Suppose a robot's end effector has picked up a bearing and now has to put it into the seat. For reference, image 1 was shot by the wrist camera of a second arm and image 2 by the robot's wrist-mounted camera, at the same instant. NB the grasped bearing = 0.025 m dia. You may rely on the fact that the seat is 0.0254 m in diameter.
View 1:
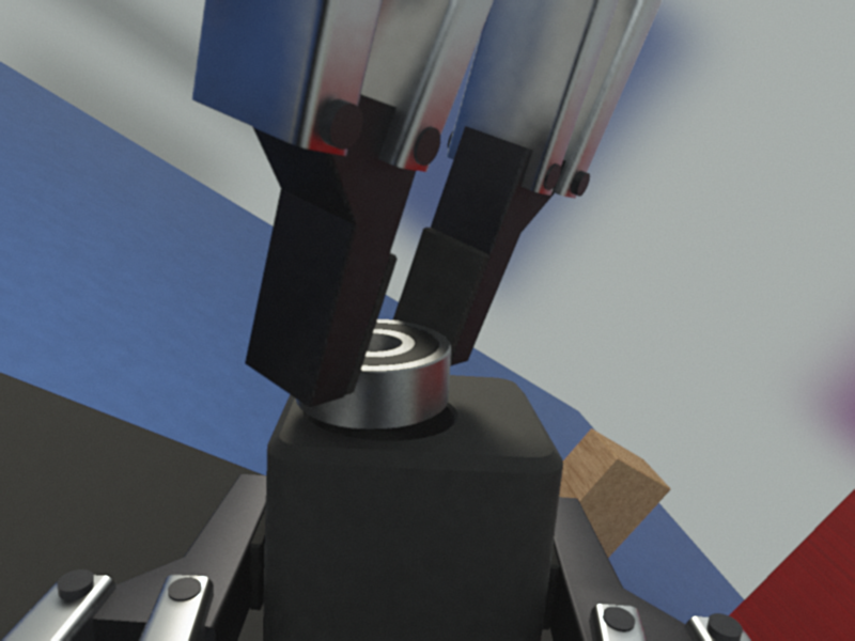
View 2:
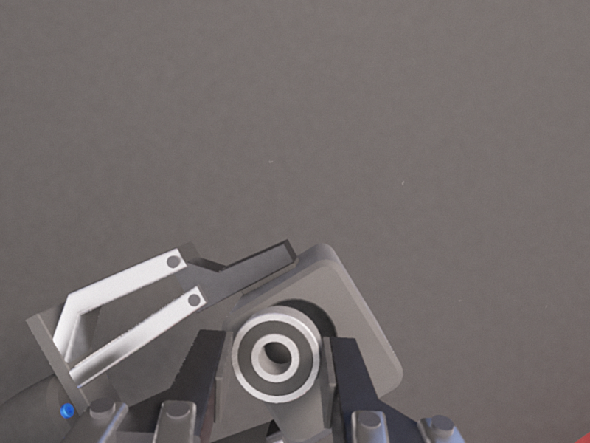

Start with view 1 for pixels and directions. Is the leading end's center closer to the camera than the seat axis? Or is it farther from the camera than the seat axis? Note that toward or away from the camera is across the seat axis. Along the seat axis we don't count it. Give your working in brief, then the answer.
View 1: leading end at (372, 394), seat at (381, 409)
View 2: leading end at (280, 348), seat at (294, 341)
Let g be the gap along the axis, d the offset away from view 1's camera, and s the offset to the right in view 1
s ≈ -1.5 mm
In view 1 it looks 2.4 mm out along the axis: 0.94 g + 0.35 d = 2.4
In view 2 it looks -3.9 mm across the axis (right is positive): 0.78 d + 0.62 s = -3.9
Solving: g = 4.0 mm, d = -3.8 mm
=> Closer
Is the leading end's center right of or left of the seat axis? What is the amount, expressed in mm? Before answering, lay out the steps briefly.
Leading end at (372, 394), seat at (381, 409)
Gap along the axis ≈ 4.0 mm
Pushed straight in, it lands at (371, 417)
Its miss has a component of 9.2 px left
Scale that way ≈ 5.95 px/mm
Offset = 9.2 / 5.95 = 1.5 mm
=> Left, 1.5 mm
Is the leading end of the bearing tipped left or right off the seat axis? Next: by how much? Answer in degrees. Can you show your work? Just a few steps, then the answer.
Leading end at (372, 394)
10 mm back along its center line: (373, 336)
If it were straight, that would be at (376, 335)
The difference has a component of 2.8 px left
At about 6.25 px/mm, that's 2.8 / 6.25 = 0.4 mm
Its back end leans asin(0.4 / 10) = 2° that way, so its leading end points right
=> Right, 2°
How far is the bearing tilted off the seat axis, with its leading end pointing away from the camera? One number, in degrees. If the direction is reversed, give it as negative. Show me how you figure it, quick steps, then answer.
Leading end at (372, 394)
10 mm back along its center line: (373, 336)
If it were straight, that would be at (376, 335)
The difference has a component of 1.2 px closer to the camera
At about 1.56 px/mm, that's 1.2 / 1.56 = 0.8 mm
Its back end leans asin(0.8 / 10) = 5° that way, so its leading end points farther from the camera
=> 5
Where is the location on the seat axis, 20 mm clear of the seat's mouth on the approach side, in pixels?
(388, 295)
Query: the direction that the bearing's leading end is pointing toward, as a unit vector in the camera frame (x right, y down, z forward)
[-0.03, 0.95, 0.30]
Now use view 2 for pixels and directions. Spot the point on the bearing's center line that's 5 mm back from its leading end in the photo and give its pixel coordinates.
(277, 353)
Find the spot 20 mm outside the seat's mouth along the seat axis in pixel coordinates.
(291, 365)
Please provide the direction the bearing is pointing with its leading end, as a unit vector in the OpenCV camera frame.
[0.12, -0.05, 0.99]
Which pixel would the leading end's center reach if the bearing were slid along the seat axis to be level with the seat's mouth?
(280, 343)
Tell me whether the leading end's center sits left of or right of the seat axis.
Left
